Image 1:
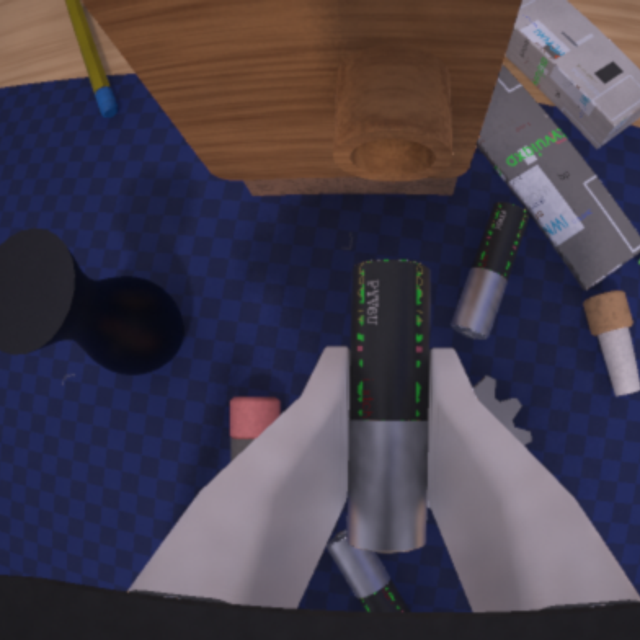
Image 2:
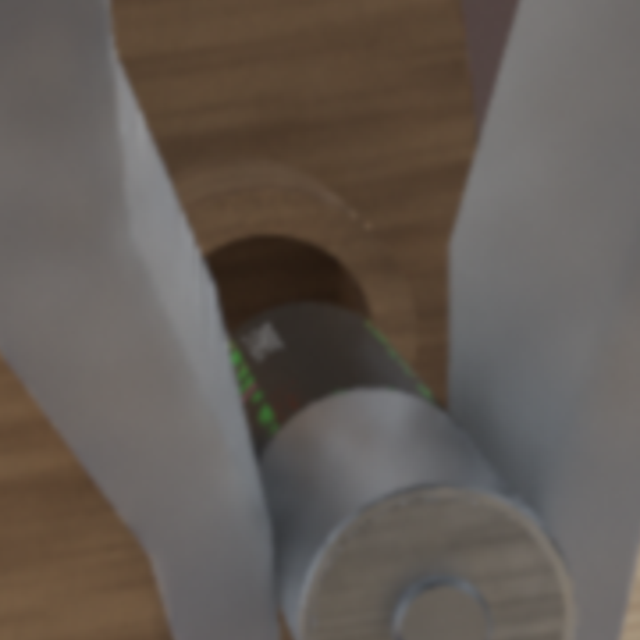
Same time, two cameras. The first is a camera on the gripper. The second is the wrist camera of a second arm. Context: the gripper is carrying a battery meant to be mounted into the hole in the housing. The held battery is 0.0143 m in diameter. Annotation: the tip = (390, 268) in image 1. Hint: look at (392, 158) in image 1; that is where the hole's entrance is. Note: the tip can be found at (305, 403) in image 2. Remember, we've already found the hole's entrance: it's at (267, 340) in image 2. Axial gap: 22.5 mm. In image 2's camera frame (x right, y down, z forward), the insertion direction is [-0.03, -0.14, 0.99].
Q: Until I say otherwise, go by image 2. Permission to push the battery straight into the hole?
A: Yes. It's lined up and straight, so push it straight in.
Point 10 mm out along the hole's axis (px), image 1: (392, 205)
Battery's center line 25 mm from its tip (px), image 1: (389, 405)
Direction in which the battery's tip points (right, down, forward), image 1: [0.02, -1.00, 0.03]
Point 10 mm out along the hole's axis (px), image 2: (284, 367)
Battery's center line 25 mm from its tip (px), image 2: (362, 496)
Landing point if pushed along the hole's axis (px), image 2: (264, 338)
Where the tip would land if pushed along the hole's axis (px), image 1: (391, 158)
